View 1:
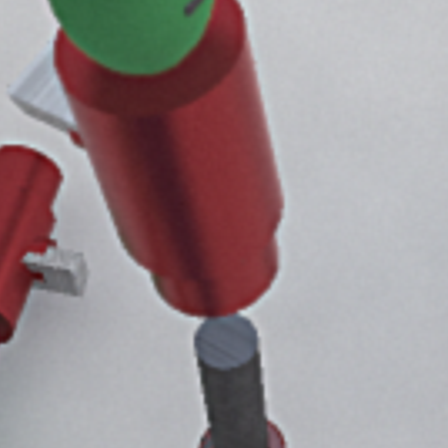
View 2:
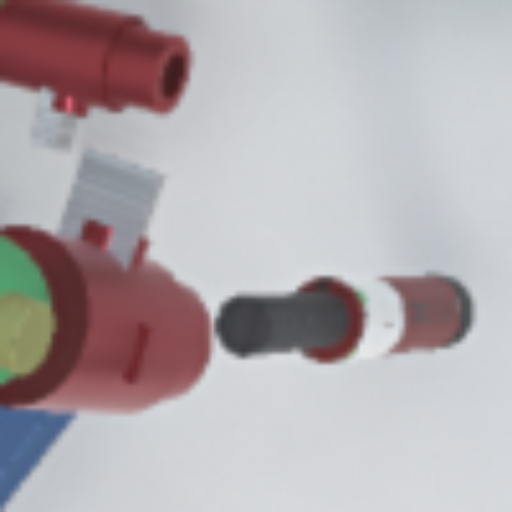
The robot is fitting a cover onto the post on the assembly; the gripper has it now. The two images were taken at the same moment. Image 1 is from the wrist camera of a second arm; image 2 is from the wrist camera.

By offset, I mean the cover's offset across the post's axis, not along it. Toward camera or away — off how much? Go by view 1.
2 mm toward the camera.
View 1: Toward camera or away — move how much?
2 mm away from the camera.
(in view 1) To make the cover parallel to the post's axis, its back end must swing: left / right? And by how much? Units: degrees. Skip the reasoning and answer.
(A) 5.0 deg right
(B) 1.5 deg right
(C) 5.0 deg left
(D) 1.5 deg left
A
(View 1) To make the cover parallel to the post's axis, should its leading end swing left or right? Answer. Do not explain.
Left
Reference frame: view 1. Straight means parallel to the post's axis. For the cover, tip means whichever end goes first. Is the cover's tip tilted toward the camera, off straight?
Yes.
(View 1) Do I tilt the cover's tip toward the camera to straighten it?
No.
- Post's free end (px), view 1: (226, 340)
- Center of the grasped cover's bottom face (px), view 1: (215, 264)
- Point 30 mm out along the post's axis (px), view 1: (204, 189)
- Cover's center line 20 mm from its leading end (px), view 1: (179, 143)
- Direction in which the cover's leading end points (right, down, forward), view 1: [0.14, 0.49, 0.86]
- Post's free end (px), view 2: (243, 326)
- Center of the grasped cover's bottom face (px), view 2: (159, 339)
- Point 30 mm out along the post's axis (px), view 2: (137, 334)
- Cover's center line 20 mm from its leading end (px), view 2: (78, 327)
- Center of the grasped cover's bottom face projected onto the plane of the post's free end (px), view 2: (227, 333)
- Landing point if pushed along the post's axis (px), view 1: (228, 357)
